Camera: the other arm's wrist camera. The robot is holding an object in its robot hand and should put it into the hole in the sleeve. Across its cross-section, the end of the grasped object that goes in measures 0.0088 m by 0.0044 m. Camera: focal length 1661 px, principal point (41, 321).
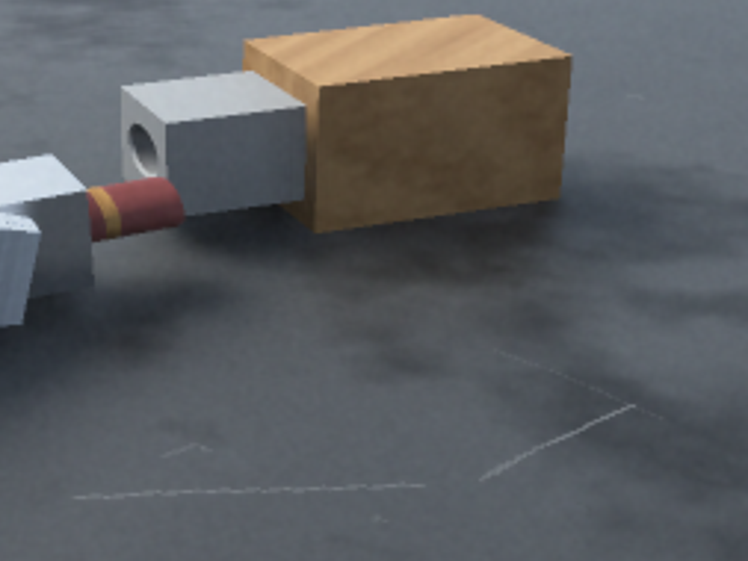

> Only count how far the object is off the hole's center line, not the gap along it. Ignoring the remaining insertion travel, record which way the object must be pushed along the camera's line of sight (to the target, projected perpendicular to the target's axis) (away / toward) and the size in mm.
Away, 13.8 mm
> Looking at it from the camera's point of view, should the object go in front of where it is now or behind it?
behind
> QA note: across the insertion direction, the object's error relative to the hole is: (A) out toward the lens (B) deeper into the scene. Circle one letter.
A
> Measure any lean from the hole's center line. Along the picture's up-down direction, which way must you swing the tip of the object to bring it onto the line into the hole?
Downward
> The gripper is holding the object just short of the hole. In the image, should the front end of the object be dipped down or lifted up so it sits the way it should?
down
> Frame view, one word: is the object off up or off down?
down
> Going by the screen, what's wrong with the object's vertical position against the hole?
It's low
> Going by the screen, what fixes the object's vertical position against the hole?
Bring it higher
